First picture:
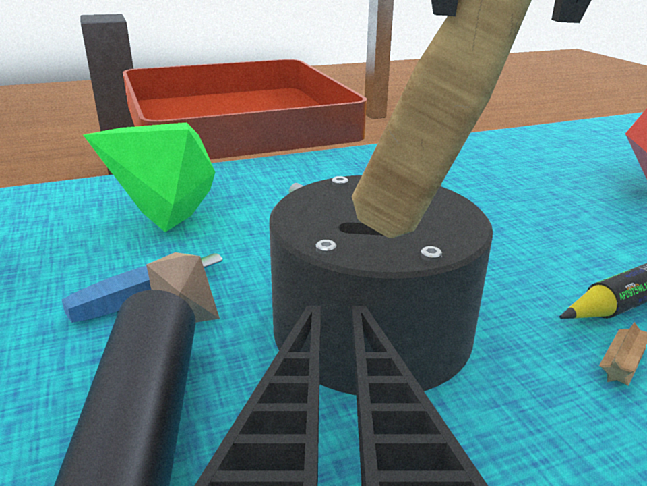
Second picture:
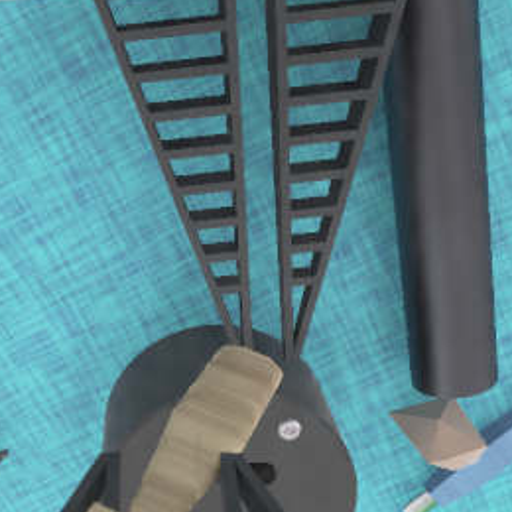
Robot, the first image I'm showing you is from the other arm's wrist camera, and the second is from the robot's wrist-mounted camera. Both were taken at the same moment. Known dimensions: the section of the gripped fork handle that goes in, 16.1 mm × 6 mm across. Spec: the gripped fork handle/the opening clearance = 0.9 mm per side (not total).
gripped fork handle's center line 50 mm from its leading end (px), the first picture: (490, 9)
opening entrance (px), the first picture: (365, 228)
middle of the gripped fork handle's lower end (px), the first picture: (375, 226)
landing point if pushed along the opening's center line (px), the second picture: (241, 317)

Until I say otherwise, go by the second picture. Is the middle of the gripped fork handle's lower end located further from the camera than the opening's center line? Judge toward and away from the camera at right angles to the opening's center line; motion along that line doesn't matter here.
no
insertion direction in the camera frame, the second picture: [-0.03, -0.41, 0.91]
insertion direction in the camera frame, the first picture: [-0.02, 0.87, 0.48]
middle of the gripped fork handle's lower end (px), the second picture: (253, 358)

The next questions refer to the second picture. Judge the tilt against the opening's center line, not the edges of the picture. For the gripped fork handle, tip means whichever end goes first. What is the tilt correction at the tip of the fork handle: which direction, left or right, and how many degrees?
Left, 21.2°

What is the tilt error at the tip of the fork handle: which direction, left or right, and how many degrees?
Right, 21.2°

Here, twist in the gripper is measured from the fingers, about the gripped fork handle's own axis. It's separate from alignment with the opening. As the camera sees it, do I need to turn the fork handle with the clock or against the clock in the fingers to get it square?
against

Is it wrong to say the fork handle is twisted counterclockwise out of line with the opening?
Yes
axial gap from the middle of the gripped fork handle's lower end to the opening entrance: 25.8 mm
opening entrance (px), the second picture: (245, 474)
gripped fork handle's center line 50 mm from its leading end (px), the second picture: (185, 464)
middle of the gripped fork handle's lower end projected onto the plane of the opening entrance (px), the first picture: (369, 318)

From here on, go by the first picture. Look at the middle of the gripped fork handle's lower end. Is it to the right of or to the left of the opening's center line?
right

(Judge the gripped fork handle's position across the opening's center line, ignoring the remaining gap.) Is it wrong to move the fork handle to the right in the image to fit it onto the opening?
Yes
